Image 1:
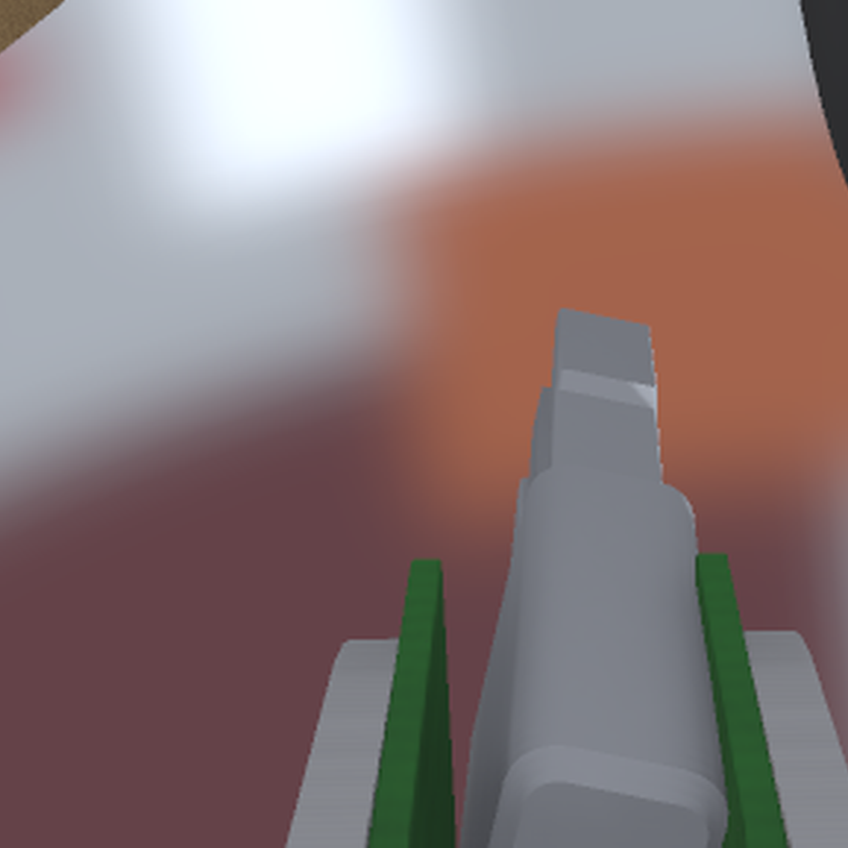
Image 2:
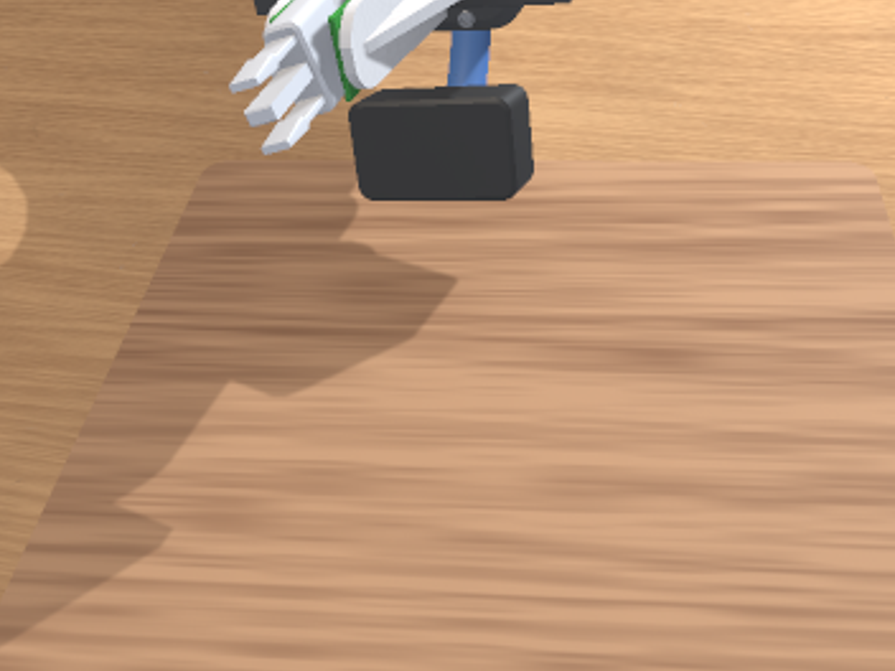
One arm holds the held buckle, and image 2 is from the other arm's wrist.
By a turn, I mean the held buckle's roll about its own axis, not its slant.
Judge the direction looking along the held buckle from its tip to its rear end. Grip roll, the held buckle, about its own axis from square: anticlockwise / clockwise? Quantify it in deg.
anticlockwise, 13.0°
